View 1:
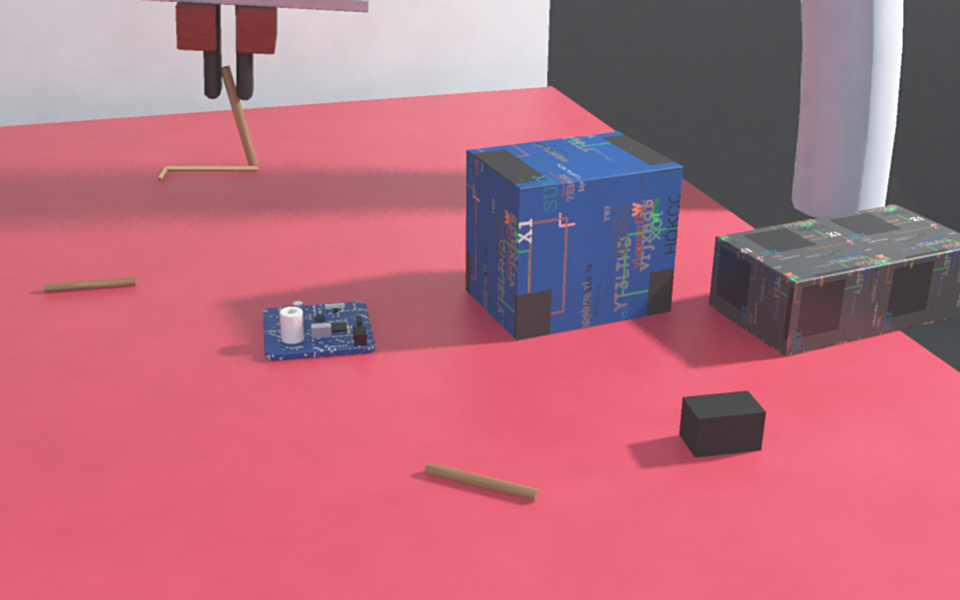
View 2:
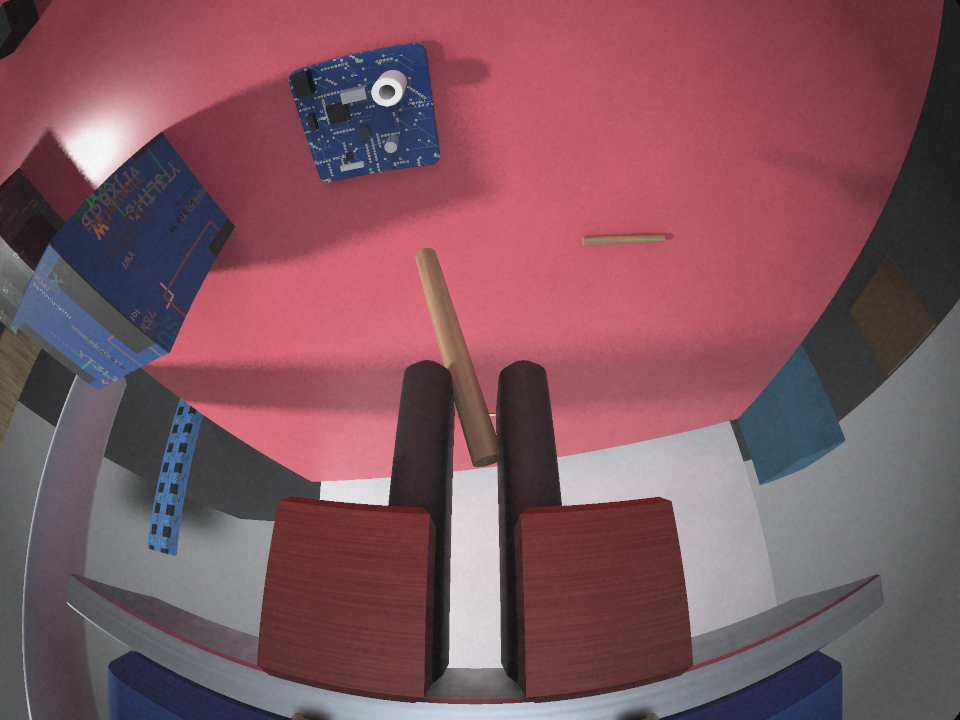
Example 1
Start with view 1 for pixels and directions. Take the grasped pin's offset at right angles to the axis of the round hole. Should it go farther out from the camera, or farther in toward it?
Farther in toward the camera, 23.0 mm.
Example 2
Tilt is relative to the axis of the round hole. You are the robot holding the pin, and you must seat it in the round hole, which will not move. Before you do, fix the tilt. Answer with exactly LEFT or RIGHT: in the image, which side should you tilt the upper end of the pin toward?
RIGHT
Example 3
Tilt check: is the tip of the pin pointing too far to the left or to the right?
right
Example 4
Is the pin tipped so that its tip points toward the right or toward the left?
Its tip points toward the right.
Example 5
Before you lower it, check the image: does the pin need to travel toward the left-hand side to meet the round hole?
No
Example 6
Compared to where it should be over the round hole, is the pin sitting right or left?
left
